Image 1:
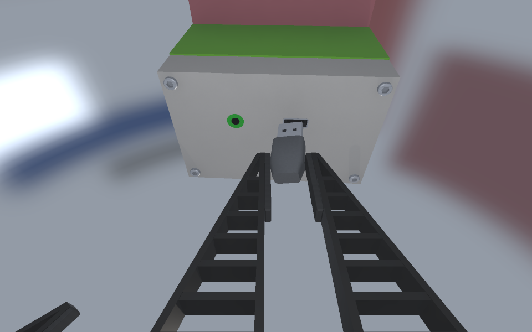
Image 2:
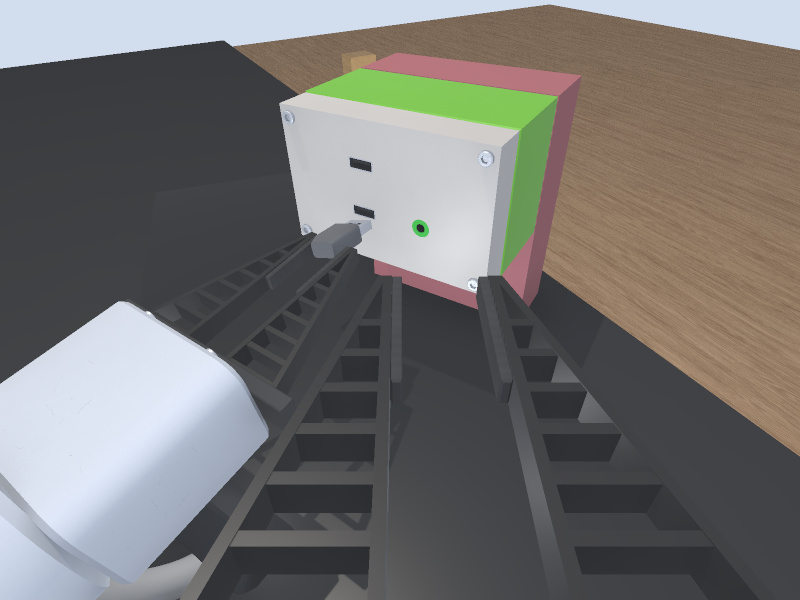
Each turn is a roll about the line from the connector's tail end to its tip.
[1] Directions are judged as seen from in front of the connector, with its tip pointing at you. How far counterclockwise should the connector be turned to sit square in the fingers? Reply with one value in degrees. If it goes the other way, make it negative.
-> 15

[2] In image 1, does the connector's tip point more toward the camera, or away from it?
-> Away
